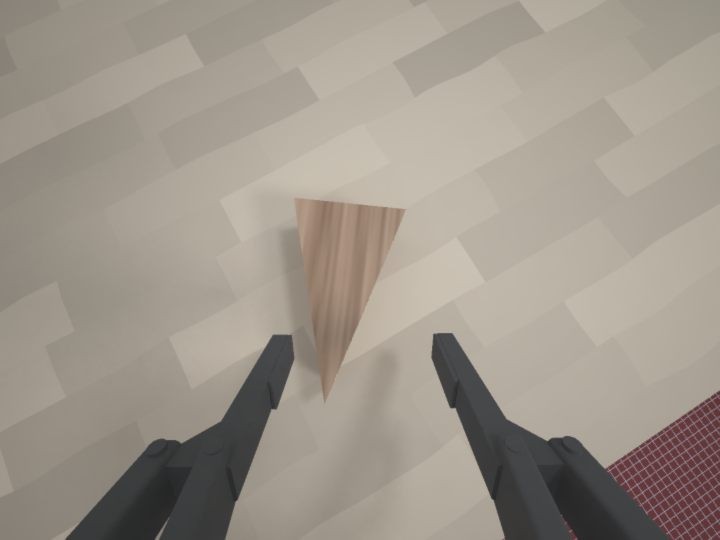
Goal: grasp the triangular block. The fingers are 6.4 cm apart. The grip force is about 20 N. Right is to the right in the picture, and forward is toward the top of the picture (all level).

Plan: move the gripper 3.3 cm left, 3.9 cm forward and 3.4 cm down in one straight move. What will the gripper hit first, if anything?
The triangular block
